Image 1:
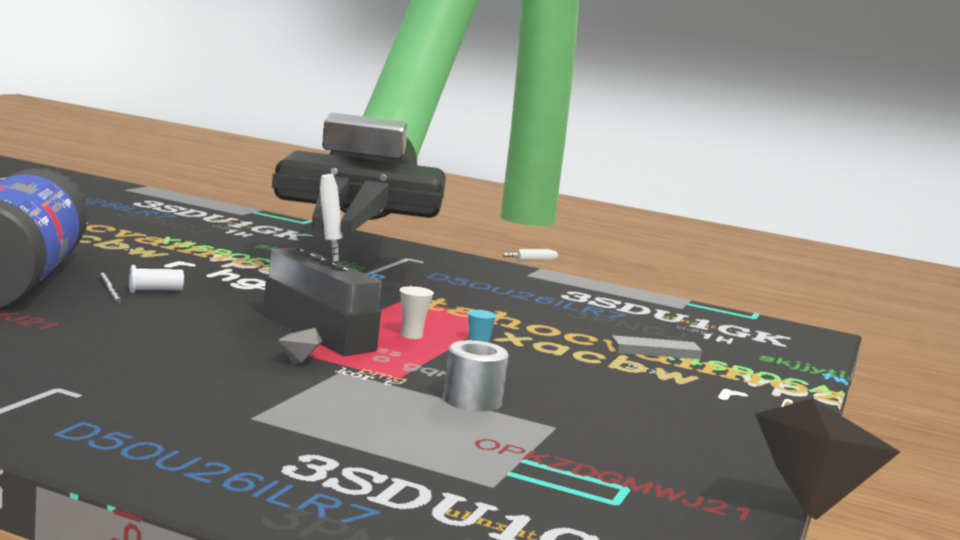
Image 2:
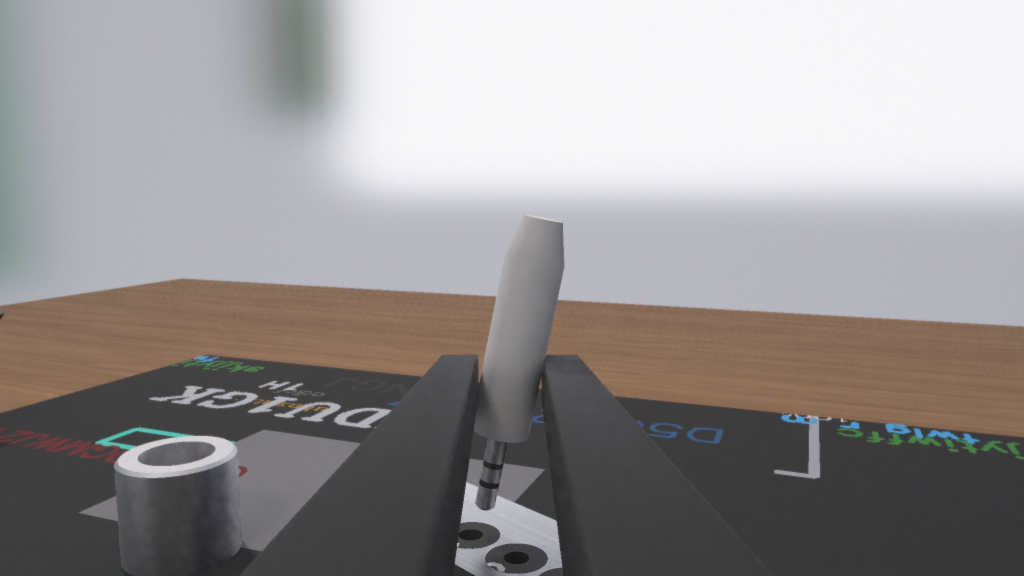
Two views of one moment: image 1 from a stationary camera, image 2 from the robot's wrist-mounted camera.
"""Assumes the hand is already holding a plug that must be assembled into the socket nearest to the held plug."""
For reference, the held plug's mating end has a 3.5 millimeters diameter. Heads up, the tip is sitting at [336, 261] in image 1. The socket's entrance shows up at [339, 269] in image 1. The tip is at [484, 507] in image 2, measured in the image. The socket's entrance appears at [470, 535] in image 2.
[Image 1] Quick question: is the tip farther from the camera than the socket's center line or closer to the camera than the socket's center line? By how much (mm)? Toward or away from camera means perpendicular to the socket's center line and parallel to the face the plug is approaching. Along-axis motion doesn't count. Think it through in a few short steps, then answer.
Image 1: tip at [336, 261], socket at [339, 269]
Image 2: tip at [484, 507], socket at [470, 535]
Let g be the gap along the axis, d the offset away from image 1's camera, and s the offset to the right in image 1
s ≈ -2.4 mm
In image 1 it looks 4.5 mm out along the axis: 0.97 g + 0.24 d = 4.5
In image 2 it looks 4.5 mm out along the axis: 0.9 g - 0.43 d - 0.03 s = 4.5
Solving: g = 4.7 mm, d = -0.4 mm
=> closer, 0.4 mm
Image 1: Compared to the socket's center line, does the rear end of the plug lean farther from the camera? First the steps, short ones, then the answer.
If it were straight, the plug would be seen about 76° from end-on
It's seen about 79° from end-on
Its rear end leans 79 - 76 = 3° farther from the camera, so its tip points closer to the camera
=> yes
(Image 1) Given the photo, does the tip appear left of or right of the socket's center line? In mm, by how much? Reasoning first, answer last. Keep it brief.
Tip at [336, 261], socket at [339, 269]
Gap along the axis ≈ 4.7 mm
Pushed straight in, it lands at [335, 268]
Its miss has a component of 4.1 px left
Scale that way ≈ 1.7 px/mm
Offset = 4.1 / 1.7 = 2.4 mm
=> left, 2.4 mm
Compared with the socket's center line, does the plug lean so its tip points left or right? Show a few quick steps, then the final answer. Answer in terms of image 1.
Tip at [336, 261]
50 mm back along its center line: [327, 177]
If it were straight, that would be at [344, 177]
The difference has a component of 16.7 px left
At about 1.74 px/mm, that's 16.7 / 1.74 = 9.6 mm
Its rear end leans asin(9.6 / 50) = 11° that way, so its tip points right
=> right
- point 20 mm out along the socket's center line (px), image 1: [342, 236]
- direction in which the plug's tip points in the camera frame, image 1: [0.07, 0.97, 0.22]
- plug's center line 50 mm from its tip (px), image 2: [541, 224]
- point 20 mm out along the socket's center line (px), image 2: [470, 423]
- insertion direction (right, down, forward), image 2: [0.00, 0.99, 0.13]
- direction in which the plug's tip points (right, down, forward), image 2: [-0.19, 0.97, 0.14]
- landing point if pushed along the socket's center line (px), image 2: [484, 533]
